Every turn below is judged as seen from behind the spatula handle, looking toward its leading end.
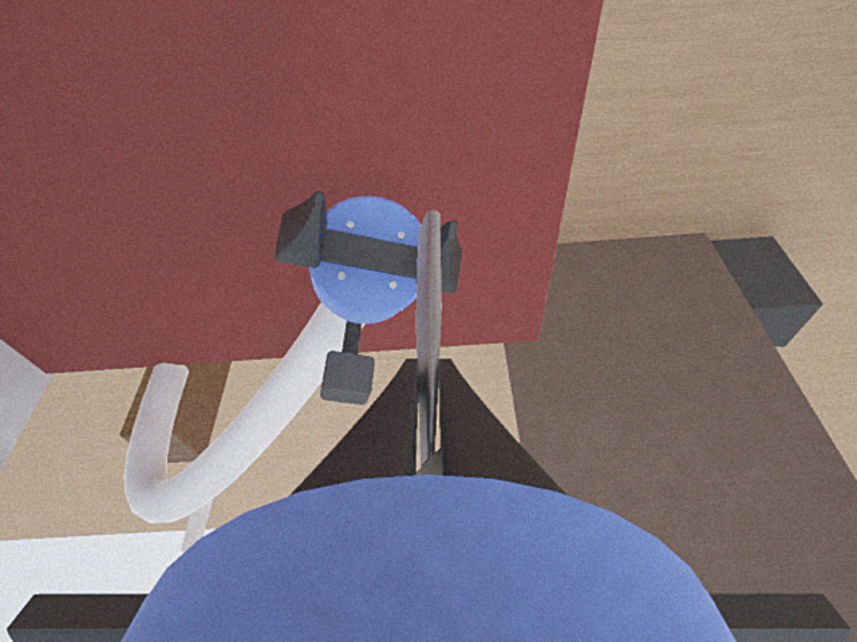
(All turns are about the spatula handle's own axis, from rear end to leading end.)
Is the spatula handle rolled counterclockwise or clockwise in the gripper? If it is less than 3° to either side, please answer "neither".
Clockwise

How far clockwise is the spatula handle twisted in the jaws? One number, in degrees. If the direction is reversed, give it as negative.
21
